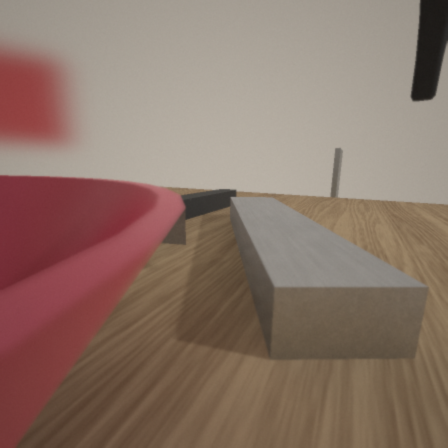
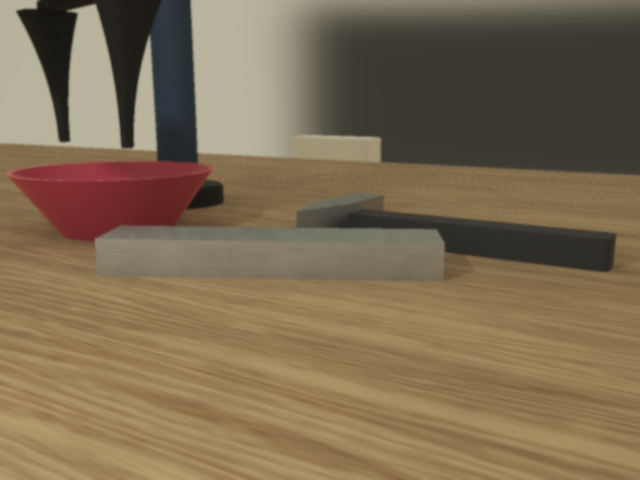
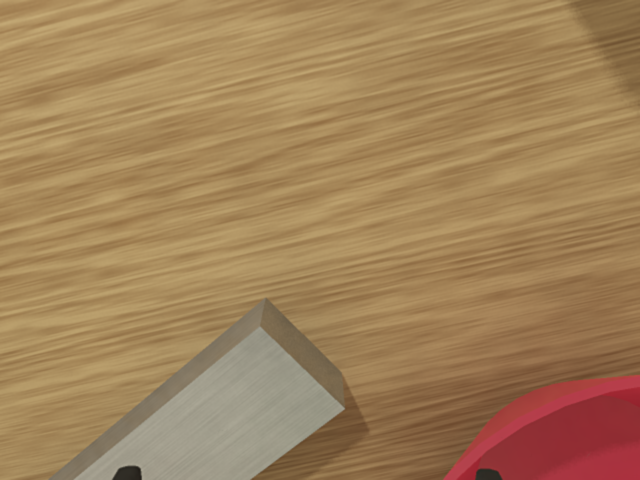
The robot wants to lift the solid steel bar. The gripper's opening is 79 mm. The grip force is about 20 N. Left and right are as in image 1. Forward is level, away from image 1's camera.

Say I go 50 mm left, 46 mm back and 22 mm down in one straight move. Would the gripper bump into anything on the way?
No
